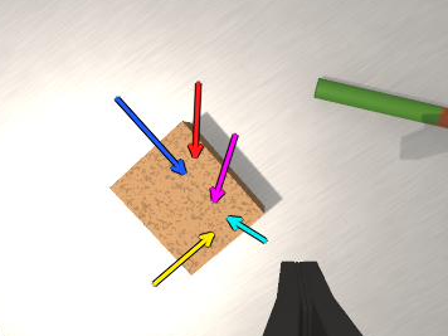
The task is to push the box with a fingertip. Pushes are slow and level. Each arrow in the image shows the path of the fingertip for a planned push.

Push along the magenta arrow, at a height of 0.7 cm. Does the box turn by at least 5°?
Yes.

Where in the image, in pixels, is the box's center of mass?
(191, 197)

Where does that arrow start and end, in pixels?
From (235, 135) to (214, 200)
